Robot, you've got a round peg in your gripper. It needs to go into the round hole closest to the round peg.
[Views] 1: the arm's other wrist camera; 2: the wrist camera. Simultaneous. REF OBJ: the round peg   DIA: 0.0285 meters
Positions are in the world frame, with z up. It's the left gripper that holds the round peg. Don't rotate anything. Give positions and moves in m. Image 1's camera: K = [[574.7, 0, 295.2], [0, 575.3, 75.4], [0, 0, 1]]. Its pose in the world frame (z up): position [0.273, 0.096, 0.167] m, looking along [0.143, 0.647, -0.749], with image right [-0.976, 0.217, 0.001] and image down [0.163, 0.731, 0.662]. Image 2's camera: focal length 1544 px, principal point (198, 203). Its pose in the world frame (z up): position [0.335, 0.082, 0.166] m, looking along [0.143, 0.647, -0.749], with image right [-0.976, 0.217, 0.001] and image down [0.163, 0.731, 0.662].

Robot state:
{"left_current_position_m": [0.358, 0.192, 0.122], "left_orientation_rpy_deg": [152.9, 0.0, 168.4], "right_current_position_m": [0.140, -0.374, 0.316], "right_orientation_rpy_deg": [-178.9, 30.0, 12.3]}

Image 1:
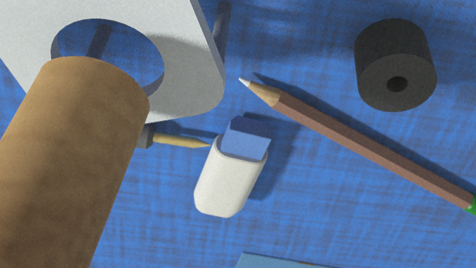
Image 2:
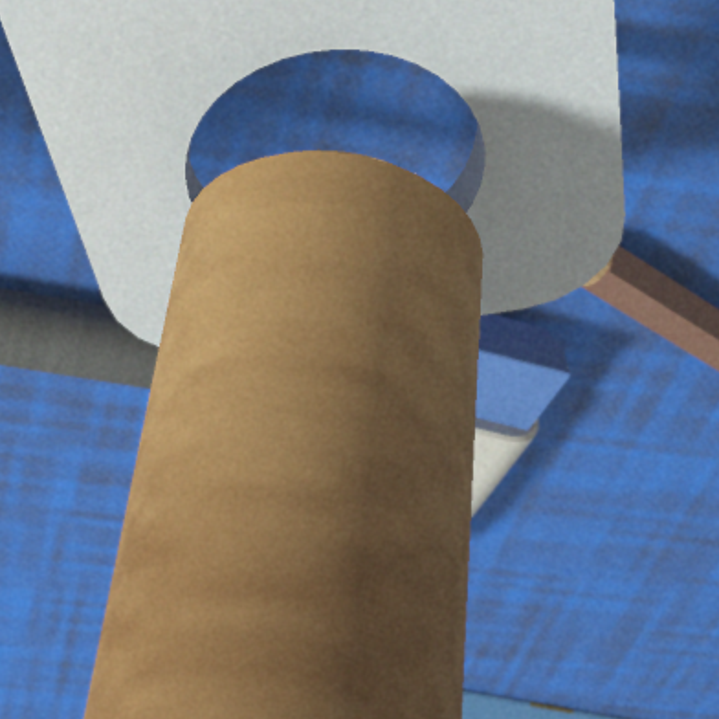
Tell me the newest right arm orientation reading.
[-178.9, 30.0, 12.3]

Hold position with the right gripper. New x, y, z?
[0.140, -0.374, 0.316]

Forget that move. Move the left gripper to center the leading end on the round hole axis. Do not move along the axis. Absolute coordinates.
[0.357, 0.191, 0.122]
